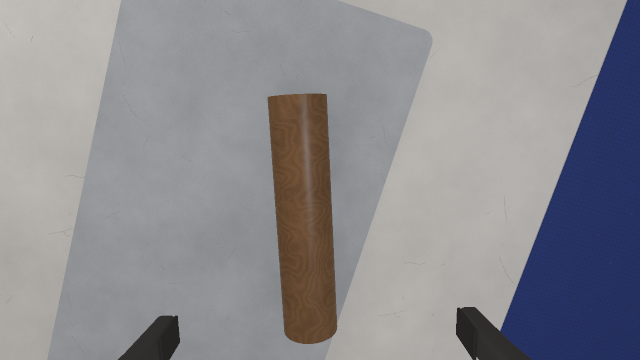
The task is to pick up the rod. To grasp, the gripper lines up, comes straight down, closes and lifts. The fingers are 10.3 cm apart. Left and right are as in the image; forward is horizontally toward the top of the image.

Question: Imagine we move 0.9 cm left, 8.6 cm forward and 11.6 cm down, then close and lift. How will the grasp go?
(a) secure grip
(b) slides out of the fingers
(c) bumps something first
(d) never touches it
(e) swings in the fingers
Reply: a
